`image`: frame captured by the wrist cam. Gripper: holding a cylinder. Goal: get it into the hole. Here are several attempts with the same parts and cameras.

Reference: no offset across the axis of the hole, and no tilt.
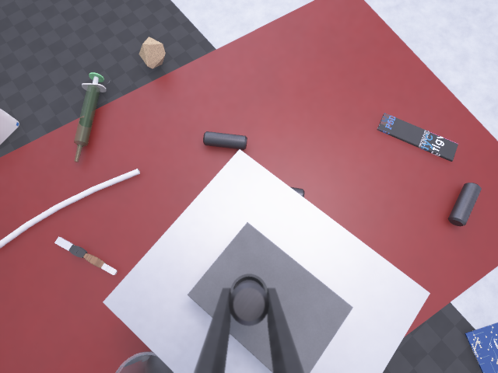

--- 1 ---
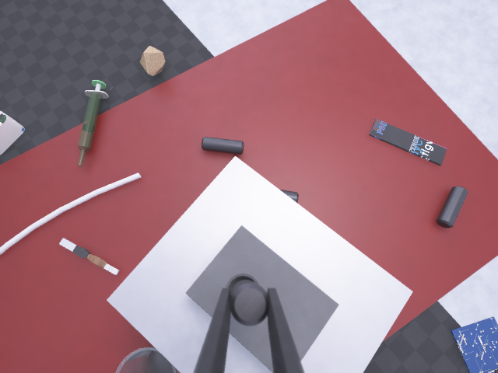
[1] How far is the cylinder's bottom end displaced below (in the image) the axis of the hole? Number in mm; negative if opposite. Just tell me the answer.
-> 0

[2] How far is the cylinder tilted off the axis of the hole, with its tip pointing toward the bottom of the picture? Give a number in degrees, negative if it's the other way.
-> -0.4

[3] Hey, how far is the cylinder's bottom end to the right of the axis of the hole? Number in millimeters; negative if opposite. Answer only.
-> 2

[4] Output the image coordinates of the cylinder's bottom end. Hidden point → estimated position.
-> (245, 294)

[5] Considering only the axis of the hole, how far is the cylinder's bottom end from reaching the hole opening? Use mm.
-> Hard to tell from nearly end-on: roughly 14 to 35 mm. A look from the side would settle it.

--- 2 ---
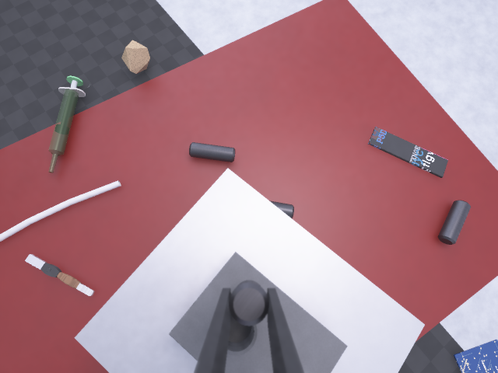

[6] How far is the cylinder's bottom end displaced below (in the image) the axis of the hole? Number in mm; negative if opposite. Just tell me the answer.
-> -20

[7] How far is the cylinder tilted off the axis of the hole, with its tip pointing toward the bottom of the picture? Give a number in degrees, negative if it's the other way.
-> 0.1

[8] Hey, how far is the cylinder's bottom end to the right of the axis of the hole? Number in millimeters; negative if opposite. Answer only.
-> 7

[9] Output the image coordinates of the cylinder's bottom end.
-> (249, 295)

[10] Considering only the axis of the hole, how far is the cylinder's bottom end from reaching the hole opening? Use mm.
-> Hard to tell from nearly end-on: roughly 0 to 11 mm. A look from the side would settle it.

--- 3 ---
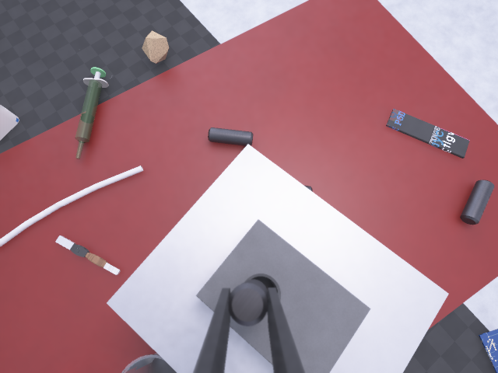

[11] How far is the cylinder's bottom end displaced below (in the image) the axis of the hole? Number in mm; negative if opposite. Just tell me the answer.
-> 0

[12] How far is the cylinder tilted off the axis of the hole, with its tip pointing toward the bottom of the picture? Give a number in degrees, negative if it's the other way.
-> -0.7

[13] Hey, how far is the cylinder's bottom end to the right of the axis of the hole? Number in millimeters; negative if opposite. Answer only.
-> -4

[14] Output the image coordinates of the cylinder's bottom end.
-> (253, 294)

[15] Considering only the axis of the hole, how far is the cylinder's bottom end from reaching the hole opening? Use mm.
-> Hard to tell from nearly end-on: roughly 0 to 10 mm. A look from the side would settle it.

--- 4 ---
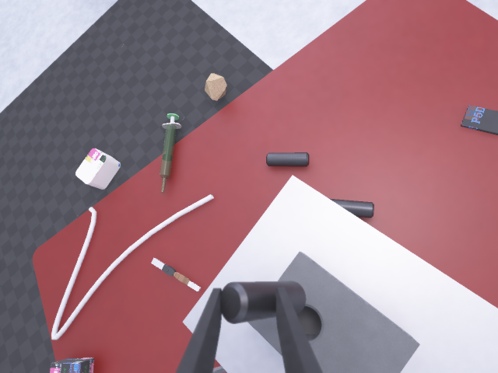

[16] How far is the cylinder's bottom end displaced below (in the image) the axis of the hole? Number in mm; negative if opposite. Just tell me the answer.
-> -17

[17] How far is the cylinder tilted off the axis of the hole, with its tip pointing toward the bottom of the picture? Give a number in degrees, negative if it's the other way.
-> 0.4

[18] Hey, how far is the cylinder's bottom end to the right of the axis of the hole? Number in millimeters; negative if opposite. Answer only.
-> -1

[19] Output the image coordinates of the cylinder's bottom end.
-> (294, 297)

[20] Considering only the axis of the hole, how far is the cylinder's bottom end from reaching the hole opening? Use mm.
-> Hard to tell from nearly end-on: roughly 18 to 40 mm. A look from the side would settle it.

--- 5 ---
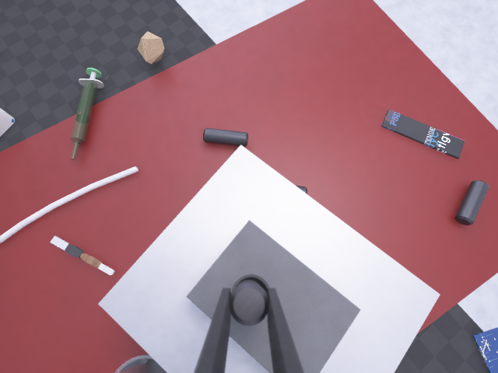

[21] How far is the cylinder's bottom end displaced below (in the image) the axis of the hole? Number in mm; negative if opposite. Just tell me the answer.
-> 0

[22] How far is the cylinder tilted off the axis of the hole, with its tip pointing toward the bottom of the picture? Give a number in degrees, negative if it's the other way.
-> -0.1

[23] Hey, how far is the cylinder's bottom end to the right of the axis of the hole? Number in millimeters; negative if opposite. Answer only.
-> -1

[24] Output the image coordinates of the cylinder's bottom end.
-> (248, 295)

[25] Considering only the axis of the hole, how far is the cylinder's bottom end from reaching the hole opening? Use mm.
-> Hard to tell from nearly end-on: roughly 0 to 11 mm. A look from the side would settle it.

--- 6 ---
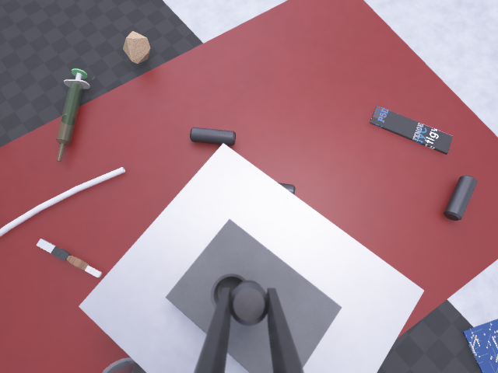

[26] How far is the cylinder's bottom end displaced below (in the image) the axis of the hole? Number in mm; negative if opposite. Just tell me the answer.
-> 0

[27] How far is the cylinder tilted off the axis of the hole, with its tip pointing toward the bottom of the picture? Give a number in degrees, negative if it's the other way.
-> 0.0

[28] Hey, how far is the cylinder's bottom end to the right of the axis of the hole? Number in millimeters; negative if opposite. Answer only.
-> 10

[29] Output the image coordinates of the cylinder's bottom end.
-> (249, 295)

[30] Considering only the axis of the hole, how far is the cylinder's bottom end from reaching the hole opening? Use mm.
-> Hard to tell from nearly end-on: roughly 0 to 8 mm. A look from the side would settle it.

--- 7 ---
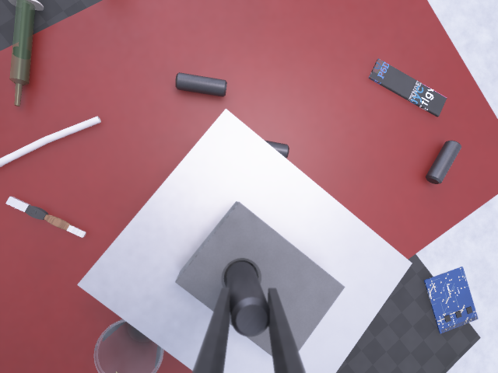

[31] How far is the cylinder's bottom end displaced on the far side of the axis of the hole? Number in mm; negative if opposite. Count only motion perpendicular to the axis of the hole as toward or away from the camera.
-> -2

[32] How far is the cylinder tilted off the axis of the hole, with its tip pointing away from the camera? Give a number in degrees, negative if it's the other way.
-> -5.3

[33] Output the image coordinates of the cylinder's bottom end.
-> (241, 274)

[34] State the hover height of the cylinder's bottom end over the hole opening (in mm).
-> 1
